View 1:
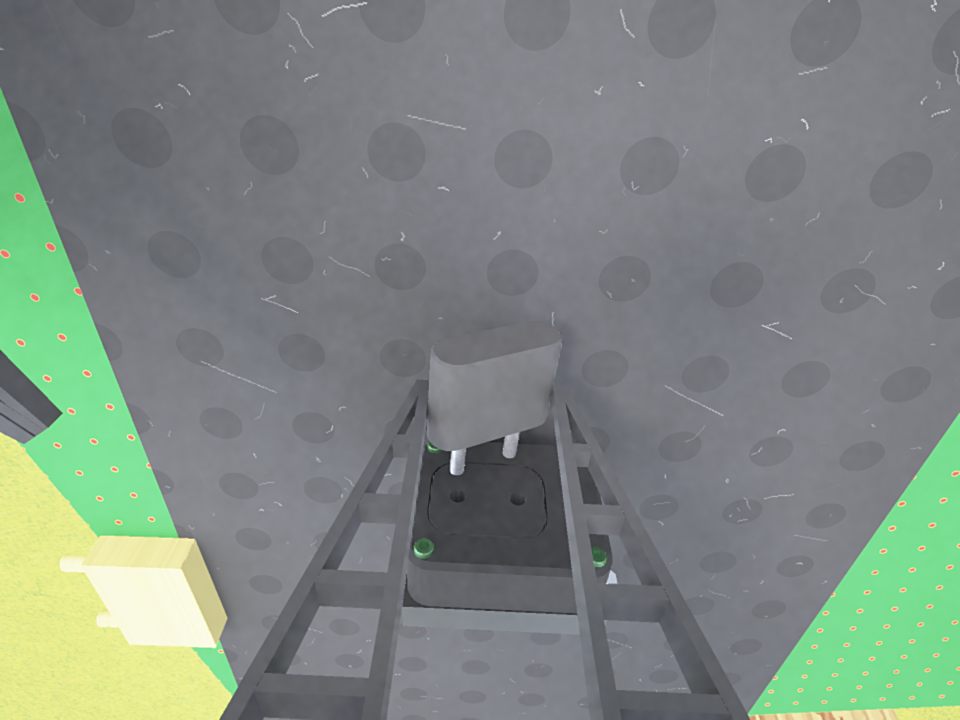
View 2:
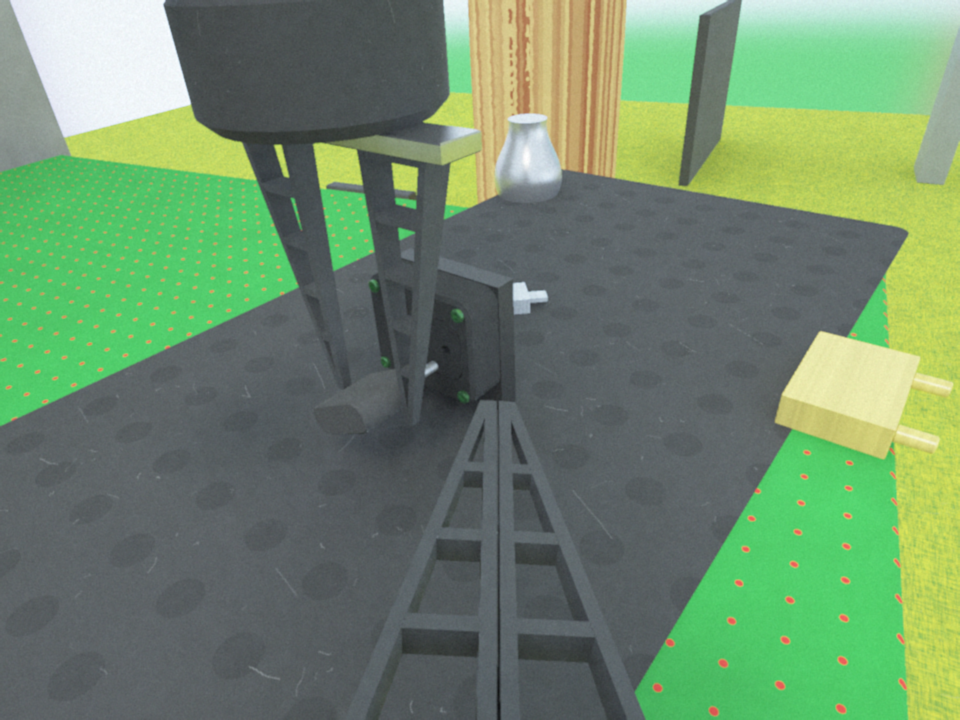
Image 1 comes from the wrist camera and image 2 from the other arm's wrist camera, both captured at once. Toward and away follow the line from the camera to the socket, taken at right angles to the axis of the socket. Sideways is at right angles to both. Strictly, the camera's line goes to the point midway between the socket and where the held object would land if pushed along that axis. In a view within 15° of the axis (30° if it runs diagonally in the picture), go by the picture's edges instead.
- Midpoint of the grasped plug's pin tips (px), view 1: (483, 462)
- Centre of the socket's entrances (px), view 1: (487, 497)
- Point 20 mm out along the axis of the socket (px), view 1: (491, 452)
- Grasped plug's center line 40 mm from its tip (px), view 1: (496, 362)
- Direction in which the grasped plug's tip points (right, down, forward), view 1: [-0.09, 0.82, 0.57]
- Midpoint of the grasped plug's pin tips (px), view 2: (422, 367)
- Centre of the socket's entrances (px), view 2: (430, 344)
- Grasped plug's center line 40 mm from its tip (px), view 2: (352, 411)
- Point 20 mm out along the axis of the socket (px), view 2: (398, 364)
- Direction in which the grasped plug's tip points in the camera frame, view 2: [0.65, -0.44, 0.62]
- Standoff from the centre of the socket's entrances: 8.0 mm
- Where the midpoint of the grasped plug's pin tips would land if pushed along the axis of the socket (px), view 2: (434, 359)
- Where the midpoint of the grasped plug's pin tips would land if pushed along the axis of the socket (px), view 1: (482, 479)

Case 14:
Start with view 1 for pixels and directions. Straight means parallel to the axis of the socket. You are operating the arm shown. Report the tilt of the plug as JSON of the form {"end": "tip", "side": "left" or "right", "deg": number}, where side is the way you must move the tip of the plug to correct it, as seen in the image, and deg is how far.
{"end": "tip", "side": "right", "deg": 2}

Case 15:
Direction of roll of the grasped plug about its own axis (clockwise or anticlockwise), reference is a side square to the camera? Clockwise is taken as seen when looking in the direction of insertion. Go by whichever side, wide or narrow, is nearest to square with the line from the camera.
Anticlockwise

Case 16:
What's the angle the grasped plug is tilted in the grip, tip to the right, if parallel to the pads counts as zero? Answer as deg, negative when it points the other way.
-2

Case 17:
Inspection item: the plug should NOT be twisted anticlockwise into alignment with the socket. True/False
True

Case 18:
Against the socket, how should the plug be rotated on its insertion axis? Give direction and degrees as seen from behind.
Clockwise 28°

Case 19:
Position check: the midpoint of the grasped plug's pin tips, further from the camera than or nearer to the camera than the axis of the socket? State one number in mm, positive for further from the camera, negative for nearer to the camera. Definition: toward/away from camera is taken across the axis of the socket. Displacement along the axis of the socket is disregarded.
7.2

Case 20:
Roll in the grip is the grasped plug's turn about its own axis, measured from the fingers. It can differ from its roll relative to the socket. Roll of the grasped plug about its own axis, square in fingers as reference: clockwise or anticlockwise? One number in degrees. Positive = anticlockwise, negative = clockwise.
28
